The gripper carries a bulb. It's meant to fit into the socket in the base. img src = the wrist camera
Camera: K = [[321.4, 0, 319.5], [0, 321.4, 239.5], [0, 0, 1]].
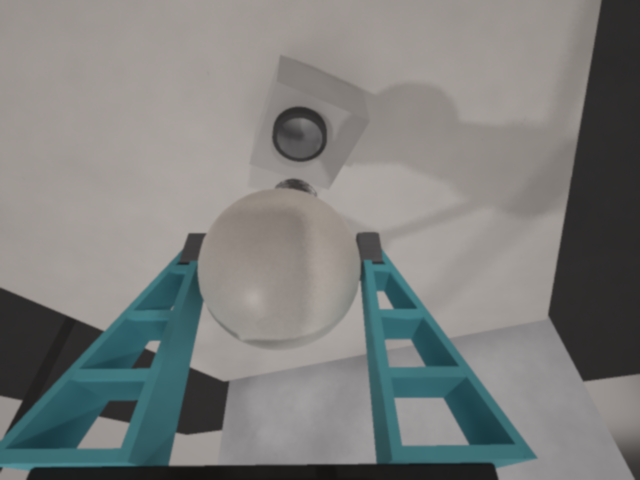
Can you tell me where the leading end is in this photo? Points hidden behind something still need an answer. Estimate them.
[294, 200]
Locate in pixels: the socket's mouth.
[299, 139]
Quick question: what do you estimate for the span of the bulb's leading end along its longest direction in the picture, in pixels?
44
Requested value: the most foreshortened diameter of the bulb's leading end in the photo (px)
40
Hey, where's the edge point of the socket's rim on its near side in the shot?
[300, 118]
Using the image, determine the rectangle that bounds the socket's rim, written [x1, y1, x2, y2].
[277, 118, 322, 158]
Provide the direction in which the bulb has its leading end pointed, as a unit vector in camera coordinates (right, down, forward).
[0.01, -0.53, 0.85]
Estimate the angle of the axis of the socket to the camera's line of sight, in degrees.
33
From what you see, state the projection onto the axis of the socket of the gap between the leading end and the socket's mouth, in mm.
47
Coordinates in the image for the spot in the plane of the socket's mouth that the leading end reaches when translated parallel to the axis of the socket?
[296, 149]
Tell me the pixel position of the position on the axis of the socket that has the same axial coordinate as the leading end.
[298, 189]
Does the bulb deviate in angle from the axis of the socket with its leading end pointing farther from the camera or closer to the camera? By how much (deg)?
18° farther
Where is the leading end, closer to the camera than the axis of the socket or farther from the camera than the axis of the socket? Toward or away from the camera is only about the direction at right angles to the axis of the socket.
farther
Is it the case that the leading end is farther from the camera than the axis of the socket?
yes
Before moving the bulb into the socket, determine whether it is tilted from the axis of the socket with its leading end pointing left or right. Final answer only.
right
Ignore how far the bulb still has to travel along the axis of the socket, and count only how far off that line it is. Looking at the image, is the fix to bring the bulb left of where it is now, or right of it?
The fix is to bring it right.
